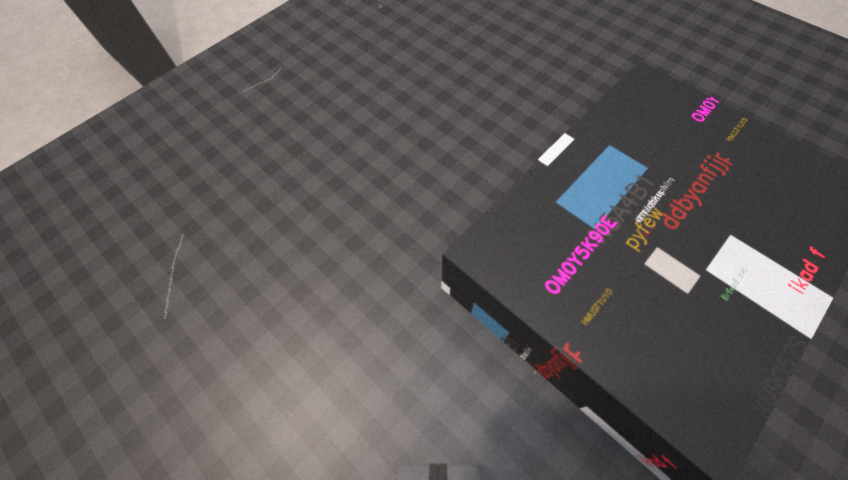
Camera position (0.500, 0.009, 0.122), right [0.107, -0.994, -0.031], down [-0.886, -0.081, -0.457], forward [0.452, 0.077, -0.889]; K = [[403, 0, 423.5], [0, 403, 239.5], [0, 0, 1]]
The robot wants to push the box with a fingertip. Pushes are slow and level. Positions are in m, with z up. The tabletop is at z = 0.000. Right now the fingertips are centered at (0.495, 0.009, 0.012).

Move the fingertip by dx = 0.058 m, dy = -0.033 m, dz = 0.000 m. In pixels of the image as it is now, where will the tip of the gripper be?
(567, 258)

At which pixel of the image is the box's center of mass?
(649, 241)

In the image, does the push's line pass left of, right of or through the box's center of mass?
Left of it

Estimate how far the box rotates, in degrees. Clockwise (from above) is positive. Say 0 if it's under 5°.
9

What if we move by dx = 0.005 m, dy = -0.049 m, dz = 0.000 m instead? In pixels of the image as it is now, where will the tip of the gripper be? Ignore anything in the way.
(651, 473)
